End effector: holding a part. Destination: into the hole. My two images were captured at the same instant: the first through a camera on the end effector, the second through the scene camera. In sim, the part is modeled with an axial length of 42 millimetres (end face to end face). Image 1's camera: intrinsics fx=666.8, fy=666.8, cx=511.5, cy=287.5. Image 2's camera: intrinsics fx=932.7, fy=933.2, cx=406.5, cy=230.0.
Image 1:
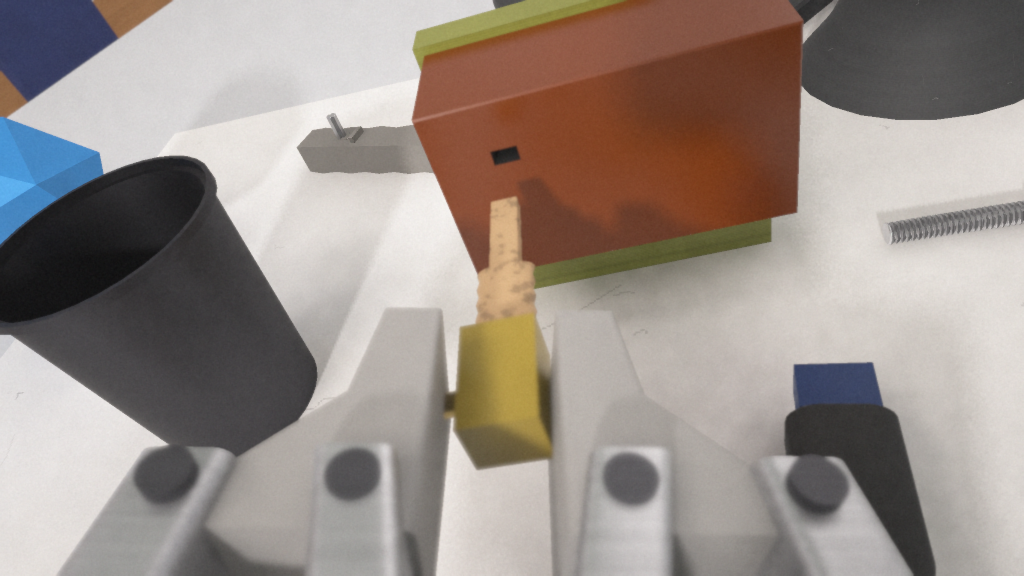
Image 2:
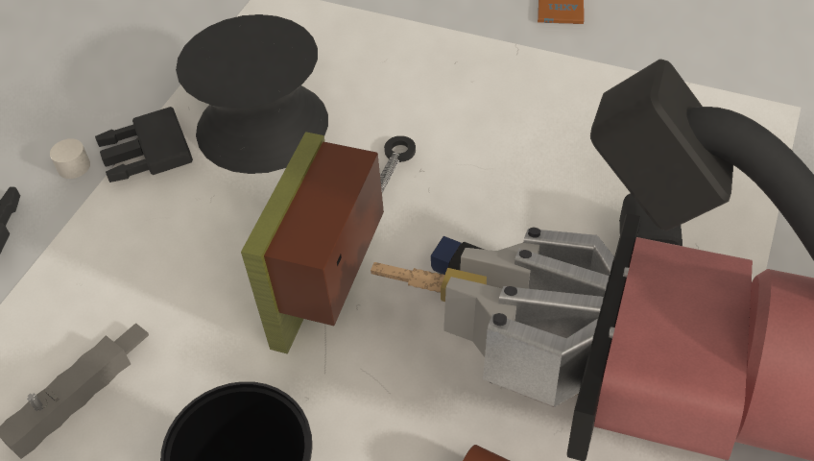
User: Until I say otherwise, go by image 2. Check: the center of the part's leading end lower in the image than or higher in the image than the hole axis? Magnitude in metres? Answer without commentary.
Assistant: 0.000 m

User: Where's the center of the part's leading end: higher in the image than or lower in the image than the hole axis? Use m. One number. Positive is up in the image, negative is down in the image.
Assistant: 0.000

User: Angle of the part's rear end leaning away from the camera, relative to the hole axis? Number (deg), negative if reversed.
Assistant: 0

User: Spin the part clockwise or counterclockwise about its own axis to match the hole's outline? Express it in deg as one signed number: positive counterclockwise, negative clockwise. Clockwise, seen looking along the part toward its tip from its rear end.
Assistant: 0

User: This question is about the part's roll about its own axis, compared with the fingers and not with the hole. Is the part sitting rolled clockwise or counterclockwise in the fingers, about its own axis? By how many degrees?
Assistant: counterclockwise, 16°

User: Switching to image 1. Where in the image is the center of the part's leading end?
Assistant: (505, 204)

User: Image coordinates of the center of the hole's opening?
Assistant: (505, 155)

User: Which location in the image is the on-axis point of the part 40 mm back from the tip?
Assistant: (506, 430)

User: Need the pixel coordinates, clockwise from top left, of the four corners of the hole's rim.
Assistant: (489, 151), (516, 145), (520, 159), (494, 165)

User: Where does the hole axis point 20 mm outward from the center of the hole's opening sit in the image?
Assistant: (505, 233)

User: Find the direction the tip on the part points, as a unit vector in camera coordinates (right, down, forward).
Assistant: [-0.01, -0.70, 0.71]

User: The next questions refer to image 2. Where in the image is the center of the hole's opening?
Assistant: (339, 259)

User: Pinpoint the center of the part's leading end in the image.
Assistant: (372, 267)

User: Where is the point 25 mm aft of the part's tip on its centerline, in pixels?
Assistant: (438, 282)

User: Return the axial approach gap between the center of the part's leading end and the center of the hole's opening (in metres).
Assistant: 0.013 m

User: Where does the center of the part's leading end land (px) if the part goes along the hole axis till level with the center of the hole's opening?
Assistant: (339, 260)

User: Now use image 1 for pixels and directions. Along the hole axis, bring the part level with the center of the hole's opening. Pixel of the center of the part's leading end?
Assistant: (505, 156)
